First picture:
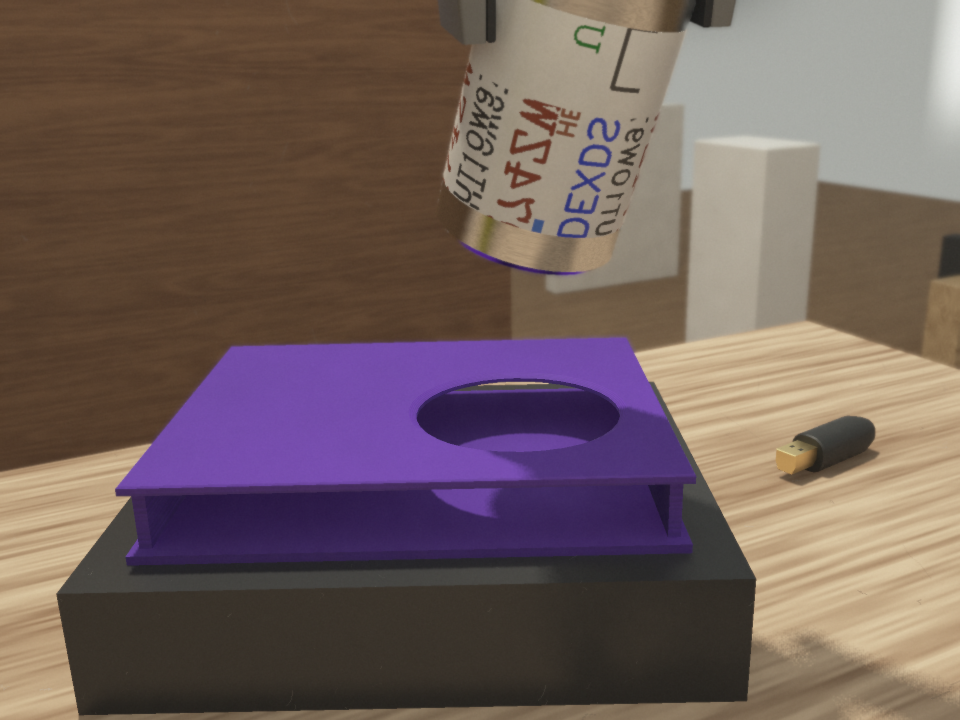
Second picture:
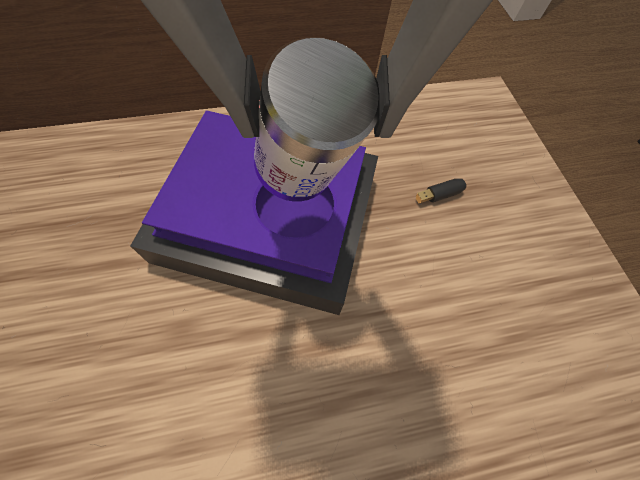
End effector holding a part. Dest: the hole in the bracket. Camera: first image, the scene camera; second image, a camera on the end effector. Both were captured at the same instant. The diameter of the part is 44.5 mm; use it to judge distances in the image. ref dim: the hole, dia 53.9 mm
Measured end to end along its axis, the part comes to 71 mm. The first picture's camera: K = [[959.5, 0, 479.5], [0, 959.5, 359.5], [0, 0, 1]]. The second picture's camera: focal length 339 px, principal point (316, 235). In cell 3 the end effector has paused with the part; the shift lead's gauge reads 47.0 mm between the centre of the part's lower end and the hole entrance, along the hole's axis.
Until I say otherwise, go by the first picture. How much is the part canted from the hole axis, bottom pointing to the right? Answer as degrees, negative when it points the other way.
-14.7
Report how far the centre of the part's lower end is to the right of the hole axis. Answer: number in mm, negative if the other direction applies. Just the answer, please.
1.9
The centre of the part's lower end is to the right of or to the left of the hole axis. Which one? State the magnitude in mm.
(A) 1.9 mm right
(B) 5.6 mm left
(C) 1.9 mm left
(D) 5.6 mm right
A
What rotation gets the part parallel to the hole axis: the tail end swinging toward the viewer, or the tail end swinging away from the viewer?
away
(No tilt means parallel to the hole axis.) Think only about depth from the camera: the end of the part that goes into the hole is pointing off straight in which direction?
Away from the camera
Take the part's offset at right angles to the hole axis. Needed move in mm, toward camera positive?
-4.6 mm
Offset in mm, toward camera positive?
4.6 mm
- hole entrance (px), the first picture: (517, 407)
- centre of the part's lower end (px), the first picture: (523, 235)
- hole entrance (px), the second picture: (295, 201)
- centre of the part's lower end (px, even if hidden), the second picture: (294, 163)
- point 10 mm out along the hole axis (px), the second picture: (294, 193)
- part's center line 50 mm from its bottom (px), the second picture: (313, 118)
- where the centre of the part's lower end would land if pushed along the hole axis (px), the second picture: (295, 207)
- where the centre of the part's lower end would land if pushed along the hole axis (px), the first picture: (525, 414)
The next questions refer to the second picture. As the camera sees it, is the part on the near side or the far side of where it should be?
the near side
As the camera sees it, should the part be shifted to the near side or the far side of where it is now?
the far side
